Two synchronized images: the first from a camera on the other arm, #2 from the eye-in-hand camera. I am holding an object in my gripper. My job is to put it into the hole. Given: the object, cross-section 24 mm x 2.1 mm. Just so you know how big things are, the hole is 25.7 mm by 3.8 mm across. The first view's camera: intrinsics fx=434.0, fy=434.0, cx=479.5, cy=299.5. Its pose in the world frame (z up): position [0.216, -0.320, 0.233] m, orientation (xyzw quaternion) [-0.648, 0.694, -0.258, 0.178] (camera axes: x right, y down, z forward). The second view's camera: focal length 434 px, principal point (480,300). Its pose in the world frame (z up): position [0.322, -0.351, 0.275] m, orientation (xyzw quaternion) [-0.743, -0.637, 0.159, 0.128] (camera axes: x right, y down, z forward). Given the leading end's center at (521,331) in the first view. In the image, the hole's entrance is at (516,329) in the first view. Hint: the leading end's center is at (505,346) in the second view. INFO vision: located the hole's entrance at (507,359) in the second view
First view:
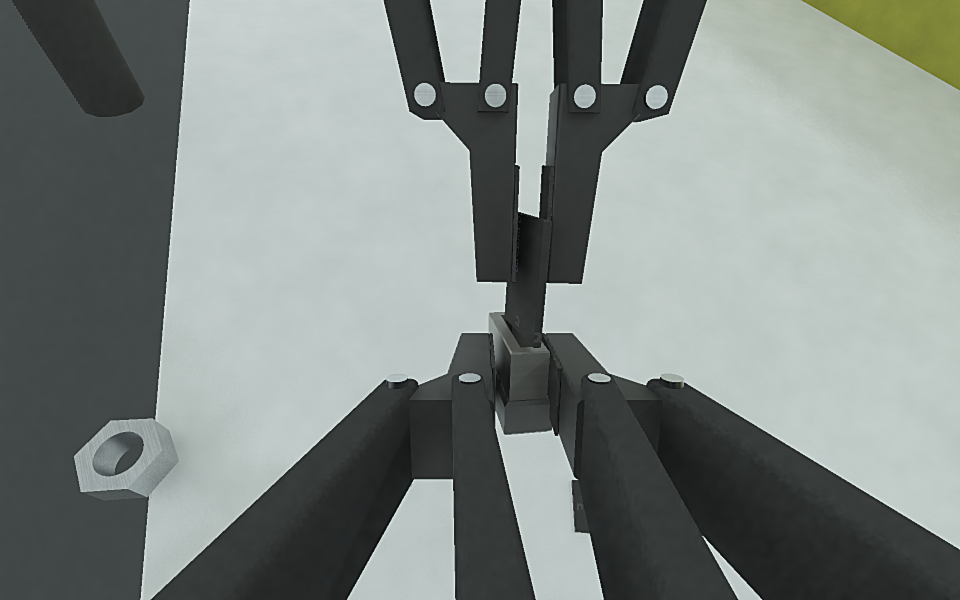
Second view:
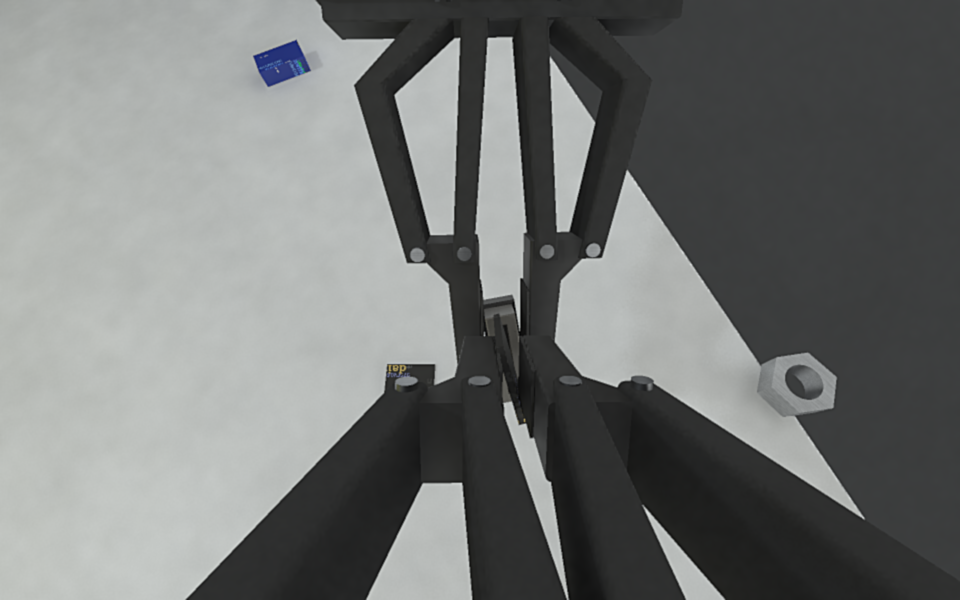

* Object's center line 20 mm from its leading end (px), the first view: (526,261)
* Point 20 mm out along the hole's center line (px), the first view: (518,262)
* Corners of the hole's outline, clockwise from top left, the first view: (500,315), (512,314), (534,346), (520,347)
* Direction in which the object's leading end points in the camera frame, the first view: [-0.04, 0.96, 0.28]
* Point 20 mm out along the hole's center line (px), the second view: (513,382)
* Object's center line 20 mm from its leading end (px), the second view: (508,369)
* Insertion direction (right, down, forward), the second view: [-0.02, -0.22, 0.98]
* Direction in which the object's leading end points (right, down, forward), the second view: [0.01, -0.24, 0.97]
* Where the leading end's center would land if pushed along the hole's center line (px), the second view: (505,344)
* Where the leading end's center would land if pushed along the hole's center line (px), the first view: (520,336)
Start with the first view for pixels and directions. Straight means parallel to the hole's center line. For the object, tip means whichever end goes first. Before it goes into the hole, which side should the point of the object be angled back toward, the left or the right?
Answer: It should be angled back toward the right.
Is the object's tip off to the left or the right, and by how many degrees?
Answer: The left, 2°
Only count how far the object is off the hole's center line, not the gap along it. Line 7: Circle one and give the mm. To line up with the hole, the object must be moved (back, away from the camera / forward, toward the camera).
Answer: Back, away from the camera, 5.4 mm
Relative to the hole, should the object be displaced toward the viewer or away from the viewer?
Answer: Away from the viewer
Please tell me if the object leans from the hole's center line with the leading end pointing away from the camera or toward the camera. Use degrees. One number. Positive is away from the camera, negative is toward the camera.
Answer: -1
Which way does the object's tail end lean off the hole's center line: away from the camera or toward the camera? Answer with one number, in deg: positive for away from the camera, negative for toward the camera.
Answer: 1
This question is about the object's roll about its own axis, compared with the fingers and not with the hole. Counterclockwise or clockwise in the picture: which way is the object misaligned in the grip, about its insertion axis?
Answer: counterclockwise
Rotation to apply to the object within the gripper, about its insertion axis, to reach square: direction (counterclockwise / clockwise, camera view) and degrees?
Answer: clockwise, 16°
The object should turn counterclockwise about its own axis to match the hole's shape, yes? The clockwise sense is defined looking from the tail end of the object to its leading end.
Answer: No
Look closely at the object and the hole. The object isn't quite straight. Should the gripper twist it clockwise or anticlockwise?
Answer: clockwise
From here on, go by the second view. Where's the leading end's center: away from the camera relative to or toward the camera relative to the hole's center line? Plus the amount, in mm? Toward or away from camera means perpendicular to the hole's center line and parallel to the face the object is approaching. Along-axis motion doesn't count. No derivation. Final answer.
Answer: 5.6 mm toward
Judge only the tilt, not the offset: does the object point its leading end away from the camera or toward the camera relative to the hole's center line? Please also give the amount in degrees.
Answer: 1° toward
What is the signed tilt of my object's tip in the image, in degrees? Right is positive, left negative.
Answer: 2°
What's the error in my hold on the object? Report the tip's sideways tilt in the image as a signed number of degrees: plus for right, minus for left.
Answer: 2°
